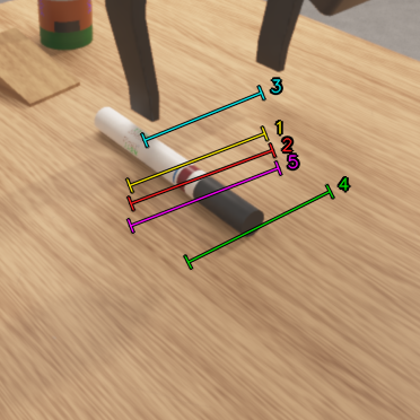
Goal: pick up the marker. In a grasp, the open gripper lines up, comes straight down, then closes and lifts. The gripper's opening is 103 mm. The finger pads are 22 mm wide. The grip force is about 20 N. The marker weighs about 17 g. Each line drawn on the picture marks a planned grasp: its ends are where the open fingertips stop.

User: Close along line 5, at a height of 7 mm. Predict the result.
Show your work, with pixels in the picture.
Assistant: Open fingertips: (130, 225) and (278, 168)
Way in: clear.
The fingers overlap it by 9 mm from their tips.
Width at the pads: 15 mm
Once gripped, the pads press on it head-on.
Weight: about 17 g
Center of mass: (171, 165), 33 mm horizontally from the middle of where it's gripped
The pads can hold that.
Answer: It's held firmly, and lifts cleanly.
